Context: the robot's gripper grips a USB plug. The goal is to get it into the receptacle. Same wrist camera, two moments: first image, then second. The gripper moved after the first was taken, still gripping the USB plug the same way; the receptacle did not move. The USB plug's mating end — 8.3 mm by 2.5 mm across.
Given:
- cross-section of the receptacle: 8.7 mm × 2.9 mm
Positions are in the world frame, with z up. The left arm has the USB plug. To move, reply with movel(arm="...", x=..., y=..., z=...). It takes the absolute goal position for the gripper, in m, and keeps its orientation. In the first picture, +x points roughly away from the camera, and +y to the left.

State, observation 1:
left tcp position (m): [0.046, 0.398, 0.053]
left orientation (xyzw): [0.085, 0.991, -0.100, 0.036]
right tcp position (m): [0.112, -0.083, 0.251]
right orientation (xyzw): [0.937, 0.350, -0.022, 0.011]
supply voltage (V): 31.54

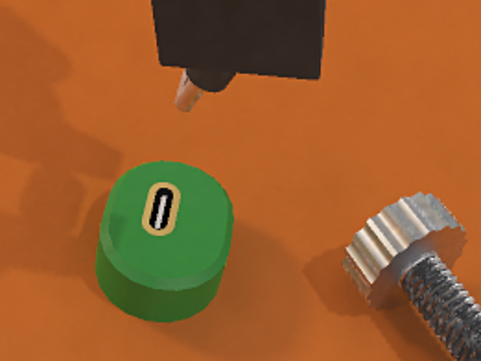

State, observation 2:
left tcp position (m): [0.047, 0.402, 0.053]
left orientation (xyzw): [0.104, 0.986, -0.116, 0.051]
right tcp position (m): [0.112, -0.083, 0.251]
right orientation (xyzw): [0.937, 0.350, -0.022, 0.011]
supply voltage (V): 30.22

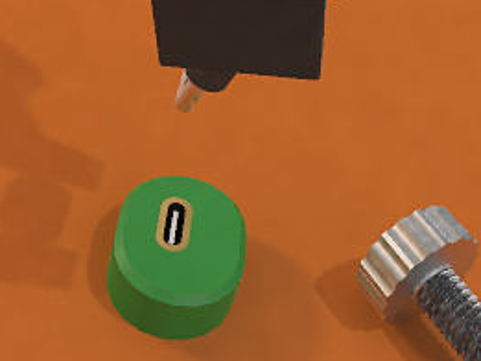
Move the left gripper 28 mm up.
movel(arm="left", x=0.047, y=0.402, z=0.081)
